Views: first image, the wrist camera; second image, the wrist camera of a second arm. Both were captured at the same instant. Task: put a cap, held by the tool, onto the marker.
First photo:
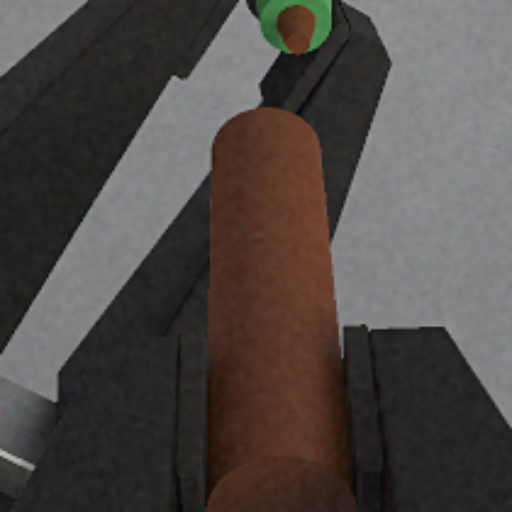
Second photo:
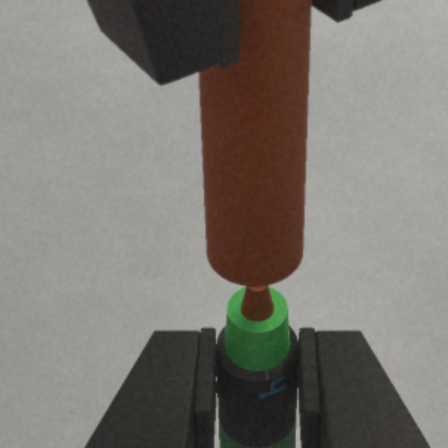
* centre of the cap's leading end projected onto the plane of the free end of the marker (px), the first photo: [262, 86]
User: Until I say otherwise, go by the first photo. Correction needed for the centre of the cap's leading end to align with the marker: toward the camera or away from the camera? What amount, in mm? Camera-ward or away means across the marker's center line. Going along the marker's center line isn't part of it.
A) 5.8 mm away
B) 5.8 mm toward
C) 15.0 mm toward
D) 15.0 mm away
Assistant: B
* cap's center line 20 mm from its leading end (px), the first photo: [270, 265]
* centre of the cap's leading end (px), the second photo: [254, 251]
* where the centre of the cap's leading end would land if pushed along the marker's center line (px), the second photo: [255, 324]
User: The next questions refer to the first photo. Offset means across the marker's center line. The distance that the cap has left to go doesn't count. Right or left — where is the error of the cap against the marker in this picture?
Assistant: Left
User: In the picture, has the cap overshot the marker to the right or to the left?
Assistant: It has overshot to the left.
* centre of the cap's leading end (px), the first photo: [265, 152]
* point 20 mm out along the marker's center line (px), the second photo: [257, 178]
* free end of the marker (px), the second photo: [257, 283]
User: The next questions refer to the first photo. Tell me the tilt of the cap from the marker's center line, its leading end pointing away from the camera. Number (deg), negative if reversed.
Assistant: 0
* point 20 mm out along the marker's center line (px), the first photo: [306, 137]
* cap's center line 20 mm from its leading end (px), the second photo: [254, 129]
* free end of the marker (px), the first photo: [298, 43]
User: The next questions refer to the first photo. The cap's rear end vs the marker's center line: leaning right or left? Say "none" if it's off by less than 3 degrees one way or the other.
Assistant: none
